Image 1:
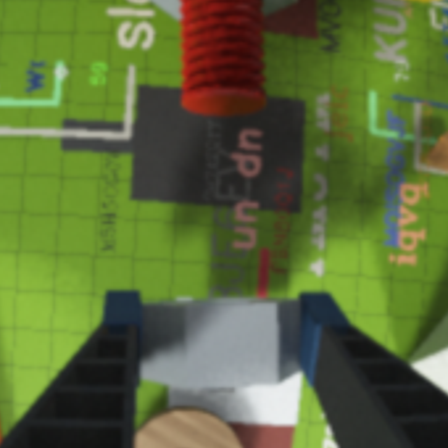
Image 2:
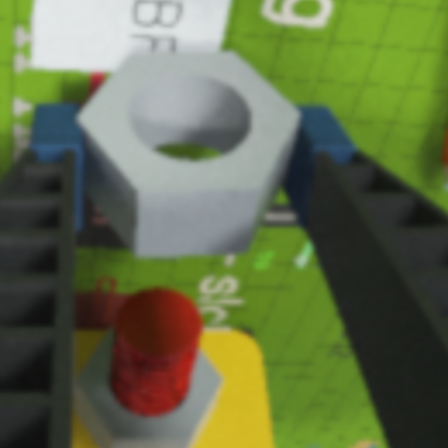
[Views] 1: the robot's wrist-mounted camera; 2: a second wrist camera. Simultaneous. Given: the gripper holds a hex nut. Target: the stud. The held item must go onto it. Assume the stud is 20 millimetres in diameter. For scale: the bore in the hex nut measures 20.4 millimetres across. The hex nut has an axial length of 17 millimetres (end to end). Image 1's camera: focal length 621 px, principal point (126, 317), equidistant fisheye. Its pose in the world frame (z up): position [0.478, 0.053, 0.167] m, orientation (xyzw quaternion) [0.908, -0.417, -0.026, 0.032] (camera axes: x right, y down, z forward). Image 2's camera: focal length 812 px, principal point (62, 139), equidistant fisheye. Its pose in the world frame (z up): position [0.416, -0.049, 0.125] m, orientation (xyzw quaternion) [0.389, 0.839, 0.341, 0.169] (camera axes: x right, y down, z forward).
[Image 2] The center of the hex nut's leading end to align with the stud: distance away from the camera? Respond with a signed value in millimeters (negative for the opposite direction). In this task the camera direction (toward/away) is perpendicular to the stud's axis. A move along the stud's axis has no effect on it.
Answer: -0.8

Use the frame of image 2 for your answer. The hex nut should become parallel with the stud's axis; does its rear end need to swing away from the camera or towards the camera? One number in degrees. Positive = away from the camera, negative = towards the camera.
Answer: 2

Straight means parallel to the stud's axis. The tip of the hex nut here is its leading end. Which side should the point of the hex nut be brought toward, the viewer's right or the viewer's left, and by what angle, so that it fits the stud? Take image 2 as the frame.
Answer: The viewer's left, 2°
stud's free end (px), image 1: (224, 105)
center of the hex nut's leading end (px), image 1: (221, 300)
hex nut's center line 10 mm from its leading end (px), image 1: (222, 344)
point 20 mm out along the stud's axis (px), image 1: (225, 192)
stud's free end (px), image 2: (159, 320)
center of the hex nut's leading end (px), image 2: (183, 183)
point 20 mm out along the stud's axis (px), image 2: (168, 267)
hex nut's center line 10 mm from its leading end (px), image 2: (187, 144)
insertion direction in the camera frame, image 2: [0.01, 0.71, 0.70]
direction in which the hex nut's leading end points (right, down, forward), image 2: [0.05, 0.69, 0.72]
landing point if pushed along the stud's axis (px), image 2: (162, 318)
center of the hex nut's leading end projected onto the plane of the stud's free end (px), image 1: (220, 106)
